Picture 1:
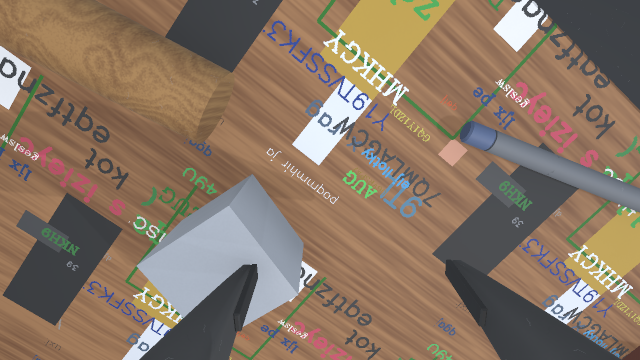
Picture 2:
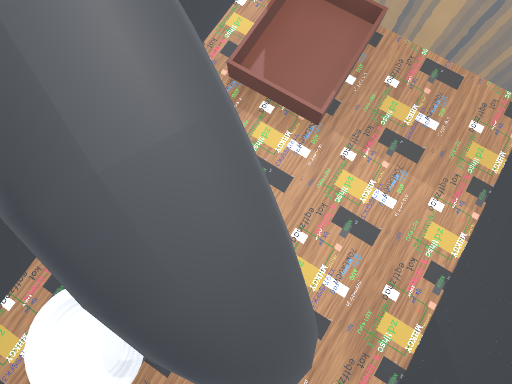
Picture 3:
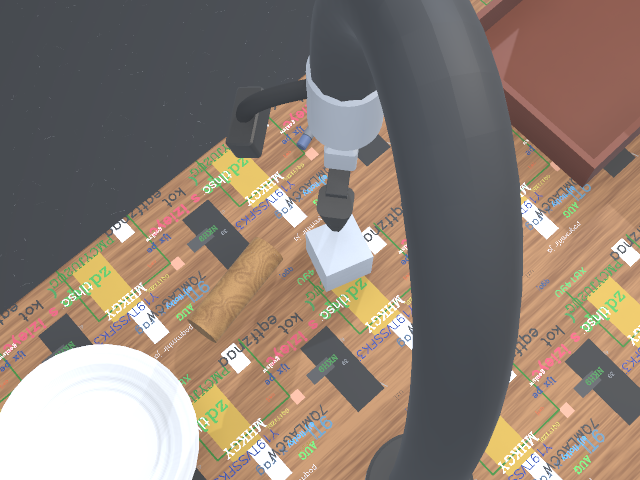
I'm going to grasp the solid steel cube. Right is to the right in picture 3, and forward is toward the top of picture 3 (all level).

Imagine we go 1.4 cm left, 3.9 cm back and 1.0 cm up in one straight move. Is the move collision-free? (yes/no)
yes
